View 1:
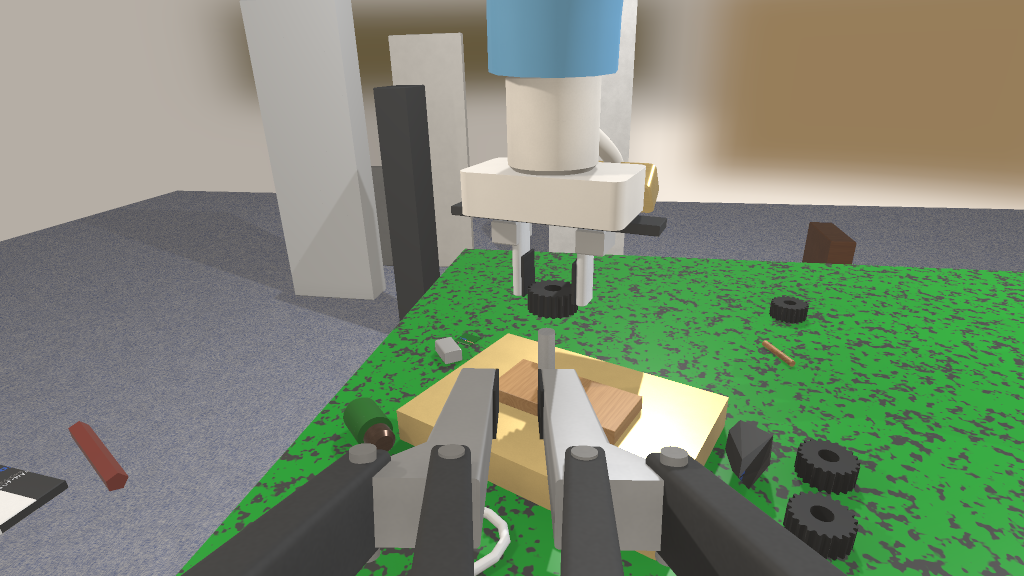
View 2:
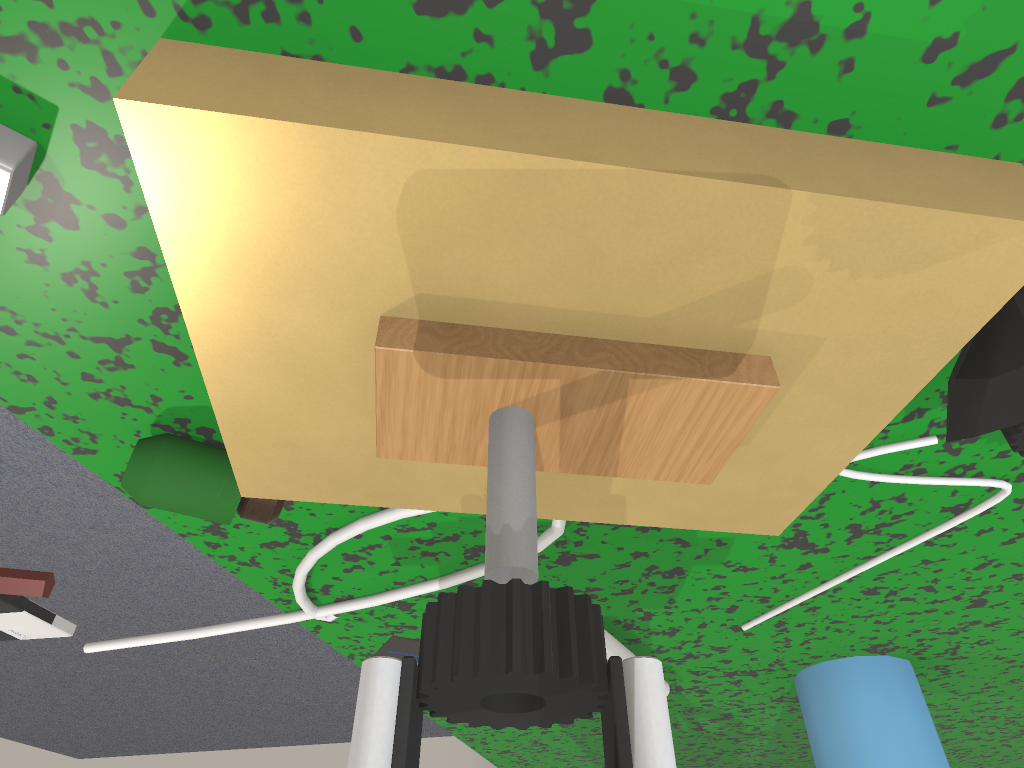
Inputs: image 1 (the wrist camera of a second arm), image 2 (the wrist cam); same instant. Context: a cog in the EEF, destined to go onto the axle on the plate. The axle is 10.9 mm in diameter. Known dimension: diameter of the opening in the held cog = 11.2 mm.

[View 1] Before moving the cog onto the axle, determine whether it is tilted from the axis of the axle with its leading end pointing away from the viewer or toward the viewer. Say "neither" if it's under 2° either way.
neither
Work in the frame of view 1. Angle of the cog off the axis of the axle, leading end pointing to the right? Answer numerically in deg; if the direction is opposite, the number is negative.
-1
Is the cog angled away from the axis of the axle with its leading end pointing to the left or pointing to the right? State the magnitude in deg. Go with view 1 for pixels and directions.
Left, 1°
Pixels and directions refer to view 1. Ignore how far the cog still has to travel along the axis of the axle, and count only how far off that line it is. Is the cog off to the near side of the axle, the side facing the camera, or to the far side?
far
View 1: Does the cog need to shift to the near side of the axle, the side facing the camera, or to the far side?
near
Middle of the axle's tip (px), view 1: [546, 331]
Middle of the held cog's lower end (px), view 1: [552, 308]
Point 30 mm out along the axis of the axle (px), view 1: [546, 287]
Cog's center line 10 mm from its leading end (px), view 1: [552, 294]
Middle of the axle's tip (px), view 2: [511, 578]
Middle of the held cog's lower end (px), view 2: [512, 618]
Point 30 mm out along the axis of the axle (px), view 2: [511, 744]
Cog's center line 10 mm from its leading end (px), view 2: [512, 676]
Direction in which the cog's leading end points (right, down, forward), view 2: [0.00, -0.75, 0.66]
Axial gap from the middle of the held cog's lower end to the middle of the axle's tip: 11.8 mm
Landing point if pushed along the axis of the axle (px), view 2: [512, 556]
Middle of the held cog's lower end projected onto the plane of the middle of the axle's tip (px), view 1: [552, 325]
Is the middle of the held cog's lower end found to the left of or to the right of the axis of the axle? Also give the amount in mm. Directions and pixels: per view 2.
Right, 0.2 mm
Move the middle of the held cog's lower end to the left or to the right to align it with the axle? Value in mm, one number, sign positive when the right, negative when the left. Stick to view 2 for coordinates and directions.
-0.2
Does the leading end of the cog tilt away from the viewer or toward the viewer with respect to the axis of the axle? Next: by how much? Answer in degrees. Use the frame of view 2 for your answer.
Away, 2°
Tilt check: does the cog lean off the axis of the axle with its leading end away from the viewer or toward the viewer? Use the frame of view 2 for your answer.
Away
